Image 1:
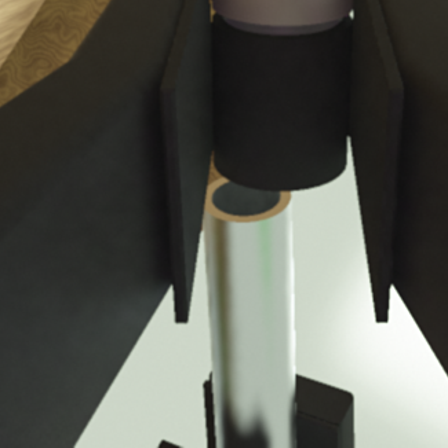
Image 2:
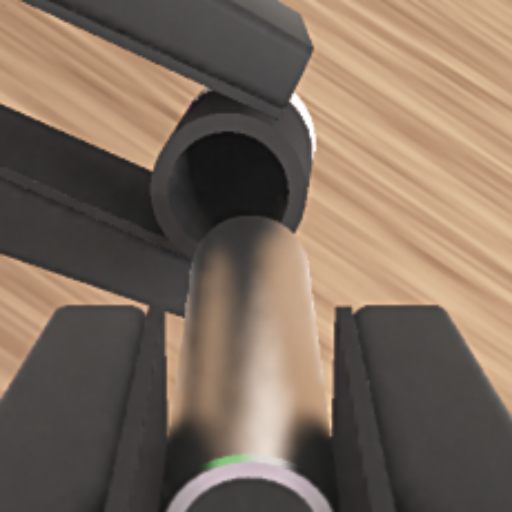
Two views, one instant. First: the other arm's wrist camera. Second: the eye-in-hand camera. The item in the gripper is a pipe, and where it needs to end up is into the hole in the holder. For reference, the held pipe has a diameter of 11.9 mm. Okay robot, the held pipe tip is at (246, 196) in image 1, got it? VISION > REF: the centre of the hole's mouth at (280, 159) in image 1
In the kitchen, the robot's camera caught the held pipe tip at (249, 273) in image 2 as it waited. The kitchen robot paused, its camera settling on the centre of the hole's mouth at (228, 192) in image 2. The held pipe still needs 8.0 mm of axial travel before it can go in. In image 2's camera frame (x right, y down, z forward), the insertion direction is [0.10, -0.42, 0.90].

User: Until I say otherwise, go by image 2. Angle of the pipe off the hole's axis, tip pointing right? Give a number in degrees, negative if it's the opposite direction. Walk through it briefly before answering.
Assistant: Tip at (249, 273)
50 mm back along its center line: (249, 495)
If it were straight, that would be at (192, 495)
The difference has a component of 54.7 px right
At about 14.84 px/mm, that's 54.7 / 14.84 = 3.7 mm
Its tail end leans asin(3.7 / 50) = 4° that way, so its tip points left
=> -4
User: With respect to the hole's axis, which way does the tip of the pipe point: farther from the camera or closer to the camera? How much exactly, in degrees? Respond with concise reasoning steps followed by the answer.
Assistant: Tip at (249, 273)
50 mm back along its center line: (249, 495)
If it were straight, that would be at (192, 495)
The difference has a component of 15.9 px closer to the camera
At about 13.23 px/mm, that's 15.9 / 13.23 = 1.2 mm
Its tail end leans asin(1.2 / 50) = 1° that way, so its tip points farther from the camera
=> farther, 1°
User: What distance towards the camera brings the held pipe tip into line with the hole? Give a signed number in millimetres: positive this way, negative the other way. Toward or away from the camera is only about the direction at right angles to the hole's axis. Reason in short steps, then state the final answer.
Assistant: Image 2: tip at (249, 273), hole at (228, 192)
Image 1: tip at (246, 196), hole at (280, 159)
Let g be the gap along the axis, d the offset away from image 2's camera, and s the offset to the right in image 2
s ≈ 4.6 mm
In image 2 it looks 6.7 mm out along the axis: 0.26 g + 0.96 d - 0.06 s = 6.7
In image 1 it looks 4.9 mm out along the axis: 0.9 g - 0.06 d - 0.44 s = 4.9
Solving: g = 8.0 mm, d = 5.1 mm
=> +5.1
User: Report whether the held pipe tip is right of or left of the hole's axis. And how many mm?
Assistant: right, 4.6 mm
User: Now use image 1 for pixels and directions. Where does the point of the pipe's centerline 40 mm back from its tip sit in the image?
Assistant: (255, 428)
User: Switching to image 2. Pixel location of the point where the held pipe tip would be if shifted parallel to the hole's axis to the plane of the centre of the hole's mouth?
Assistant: (255, 250)
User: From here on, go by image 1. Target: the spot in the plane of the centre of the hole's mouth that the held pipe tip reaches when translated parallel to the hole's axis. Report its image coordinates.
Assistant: (246, 140)
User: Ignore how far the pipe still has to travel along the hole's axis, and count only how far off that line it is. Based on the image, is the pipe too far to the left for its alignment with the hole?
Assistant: Yes
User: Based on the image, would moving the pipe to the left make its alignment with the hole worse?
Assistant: Yes
